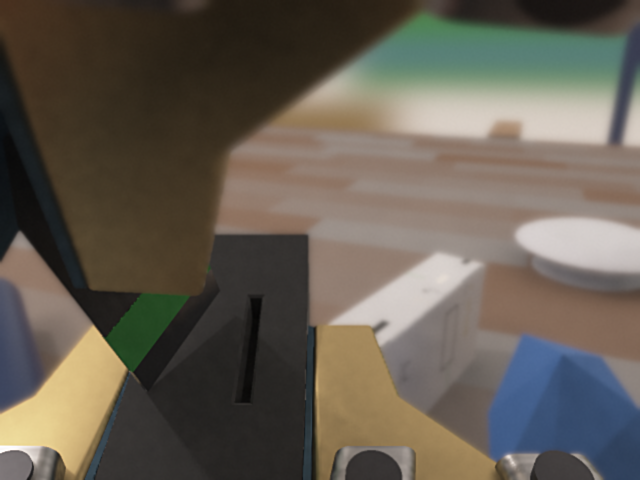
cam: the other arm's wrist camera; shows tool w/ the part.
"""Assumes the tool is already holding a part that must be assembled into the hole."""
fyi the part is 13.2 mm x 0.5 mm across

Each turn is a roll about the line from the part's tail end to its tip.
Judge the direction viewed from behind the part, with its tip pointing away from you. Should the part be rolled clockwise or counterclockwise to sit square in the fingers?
counterclockwise
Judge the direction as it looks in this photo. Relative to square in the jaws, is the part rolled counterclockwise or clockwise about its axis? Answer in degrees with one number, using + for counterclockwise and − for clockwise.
-25.0
